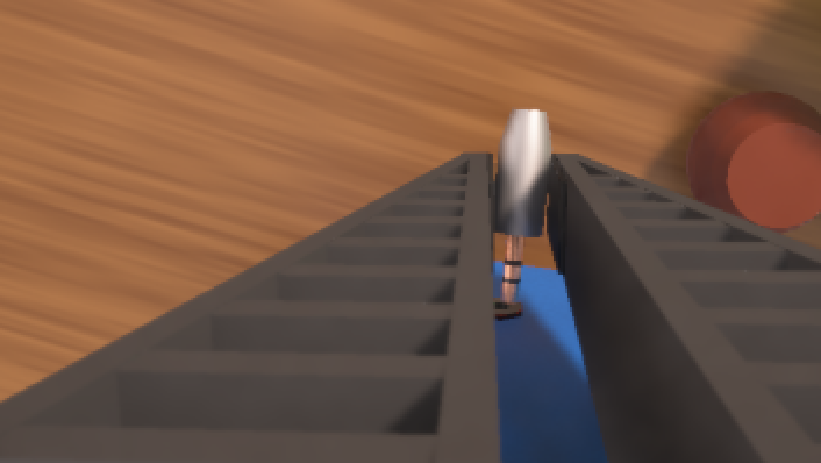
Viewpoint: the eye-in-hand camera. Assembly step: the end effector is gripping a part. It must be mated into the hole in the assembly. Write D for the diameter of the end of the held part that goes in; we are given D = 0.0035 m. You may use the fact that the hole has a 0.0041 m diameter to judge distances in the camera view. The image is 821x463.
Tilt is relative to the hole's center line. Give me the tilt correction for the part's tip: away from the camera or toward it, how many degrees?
Away from the camera, 8°

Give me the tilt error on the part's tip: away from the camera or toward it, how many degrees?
Toward the camera, 8°

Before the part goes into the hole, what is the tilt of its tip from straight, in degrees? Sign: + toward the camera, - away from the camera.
+8°

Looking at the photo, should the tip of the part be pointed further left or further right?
It should be pointed further right.

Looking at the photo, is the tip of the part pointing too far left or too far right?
It's pointing too far left.

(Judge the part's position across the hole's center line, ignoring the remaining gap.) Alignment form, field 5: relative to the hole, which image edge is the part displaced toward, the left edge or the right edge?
Right edge

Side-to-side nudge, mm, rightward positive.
-1.8 mm

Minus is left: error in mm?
1.8 mm
